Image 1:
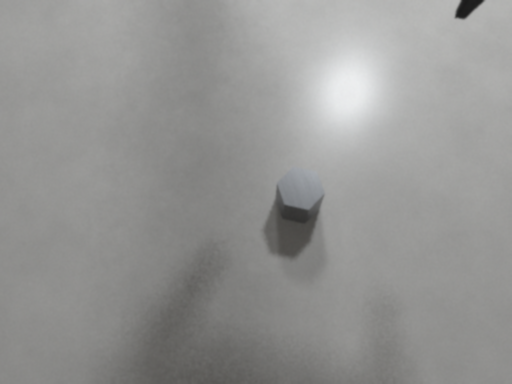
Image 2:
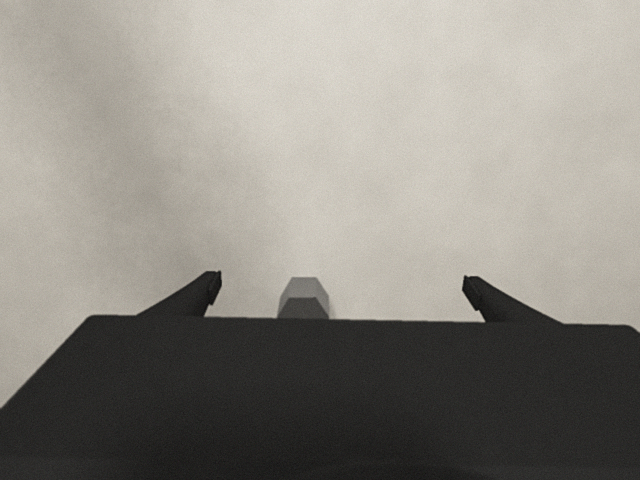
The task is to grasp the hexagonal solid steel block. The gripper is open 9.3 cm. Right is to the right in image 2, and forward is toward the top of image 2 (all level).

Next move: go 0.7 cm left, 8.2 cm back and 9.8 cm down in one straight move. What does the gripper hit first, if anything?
Nothing
